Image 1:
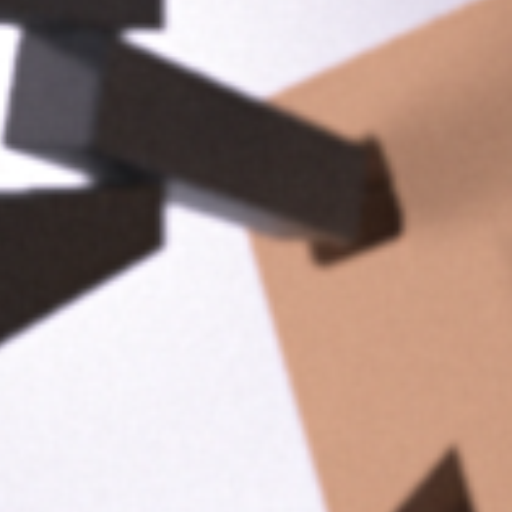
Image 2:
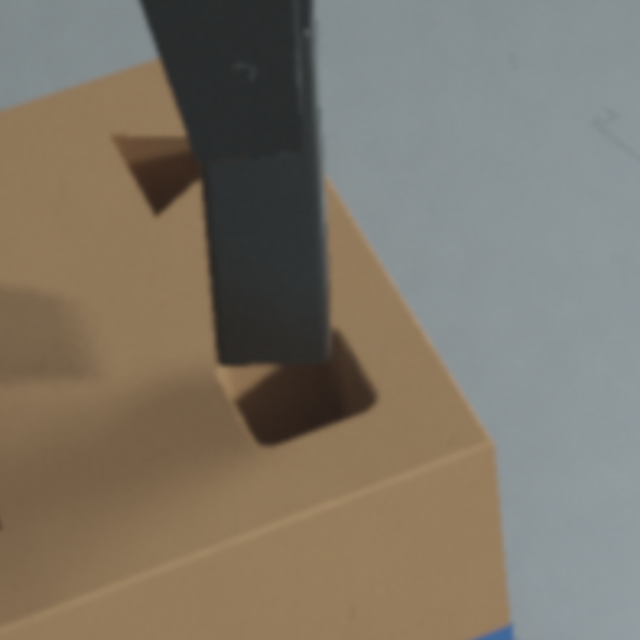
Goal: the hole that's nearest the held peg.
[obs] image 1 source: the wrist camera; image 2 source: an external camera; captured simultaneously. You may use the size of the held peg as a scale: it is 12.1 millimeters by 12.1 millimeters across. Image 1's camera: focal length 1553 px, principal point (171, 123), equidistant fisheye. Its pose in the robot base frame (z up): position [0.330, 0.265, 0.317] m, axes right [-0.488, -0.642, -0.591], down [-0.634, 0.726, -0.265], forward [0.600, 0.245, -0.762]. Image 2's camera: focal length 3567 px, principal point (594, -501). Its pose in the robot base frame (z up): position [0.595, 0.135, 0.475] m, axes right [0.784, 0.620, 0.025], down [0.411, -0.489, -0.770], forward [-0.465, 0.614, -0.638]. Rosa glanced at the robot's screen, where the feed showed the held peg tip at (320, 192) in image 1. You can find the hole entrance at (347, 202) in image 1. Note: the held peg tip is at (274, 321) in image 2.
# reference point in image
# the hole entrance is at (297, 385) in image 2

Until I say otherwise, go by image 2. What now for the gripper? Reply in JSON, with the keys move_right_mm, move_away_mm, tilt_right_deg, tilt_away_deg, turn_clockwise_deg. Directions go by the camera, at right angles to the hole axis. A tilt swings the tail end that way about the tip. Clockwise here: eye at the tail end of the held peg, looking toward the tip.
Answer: {"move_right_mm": 1.6, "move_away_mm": 0.5, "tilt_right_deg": -2, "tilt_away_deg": 8, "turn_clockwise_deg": -22}
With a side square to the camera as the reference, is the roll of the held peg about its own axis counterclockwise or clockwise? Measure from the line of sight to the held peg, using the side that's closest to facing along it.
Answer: Clockwise
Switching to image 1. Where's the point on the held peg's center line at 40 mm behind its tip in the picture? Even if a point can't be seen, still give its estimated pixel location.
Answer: (114, 113)
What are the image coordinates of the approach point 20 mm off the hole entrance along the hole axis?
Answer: (266, 191)
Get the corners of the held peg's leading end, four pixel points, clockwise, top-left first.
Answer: (283, 143), (370, 143), (358, 244), (271, 240)
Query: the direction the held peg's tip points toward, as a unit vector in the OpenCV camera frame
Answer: [0.58, 0.23, 0.78]
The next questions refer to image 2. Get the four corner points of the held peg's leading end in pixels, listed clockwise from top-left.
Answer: (218, 279), (330, 274), (331, 364), (215, 370)
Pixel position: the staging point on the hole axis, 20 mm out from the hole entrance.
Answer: (279, 246)
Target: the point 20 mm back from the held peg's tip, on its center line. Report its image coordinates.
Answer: (265, 196)
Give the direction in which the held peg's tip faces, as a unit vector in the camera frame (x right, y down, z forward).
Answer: [-0.01, 0.79, 0.61]
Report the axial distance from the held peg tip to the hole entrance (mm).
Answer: 10.0 mm
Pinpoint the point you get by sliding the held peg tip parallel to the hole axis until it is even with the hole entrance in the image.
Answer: (282, 390)
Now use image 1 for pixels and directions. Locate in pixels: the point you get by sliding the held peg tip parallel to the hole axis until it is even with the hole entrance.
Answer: (358, 198)
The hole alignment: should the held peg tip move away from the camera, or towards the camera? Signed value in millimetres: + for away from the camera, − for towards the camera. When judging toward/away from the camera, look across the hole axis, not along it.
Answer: 1.5
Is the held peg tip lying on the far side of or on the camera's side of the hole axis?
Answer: Camera's side
